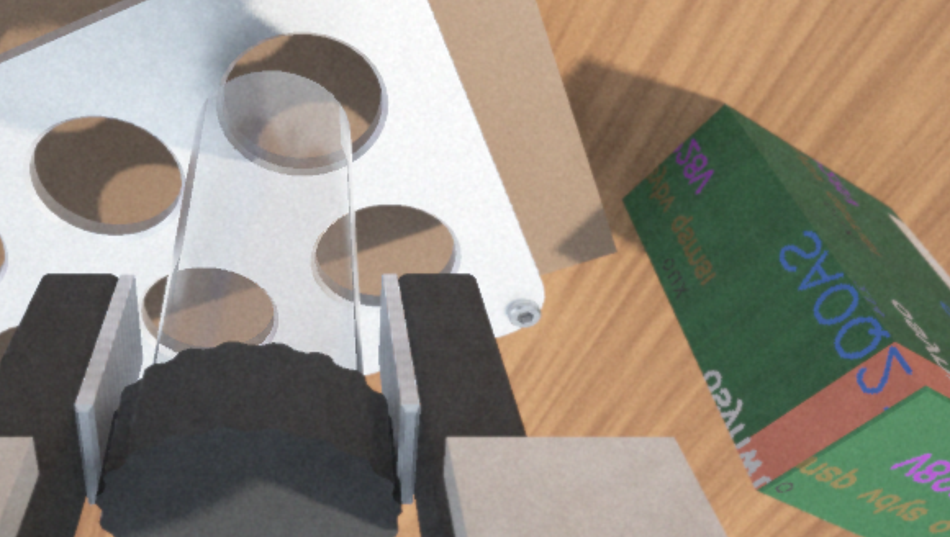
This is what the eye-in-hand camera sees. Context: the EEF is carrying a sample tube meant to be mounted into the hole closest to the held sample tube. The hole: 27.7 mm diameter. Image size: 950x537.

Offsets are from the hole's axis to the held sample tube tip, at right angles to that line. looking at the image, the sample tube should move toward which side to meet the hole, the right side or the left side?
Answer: the right side
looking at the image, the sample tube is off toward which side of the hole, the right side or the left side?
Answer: the left side
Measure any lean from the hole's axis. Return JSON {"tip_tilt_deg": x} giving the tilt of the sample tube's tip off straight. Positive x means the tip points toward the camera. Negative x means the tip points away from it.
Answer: {"tip_tilt_deg": 2}
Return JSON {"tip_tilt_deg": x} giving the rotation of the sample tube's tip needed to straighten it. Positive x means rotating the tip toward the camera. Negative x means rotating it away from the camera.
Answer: {"tip_tilt_deg": -2}
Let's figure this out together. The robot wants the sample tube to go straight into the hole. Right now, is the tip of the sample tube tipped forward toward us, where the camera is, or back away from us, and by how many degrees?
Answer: Forward toward us, 2 degrees.
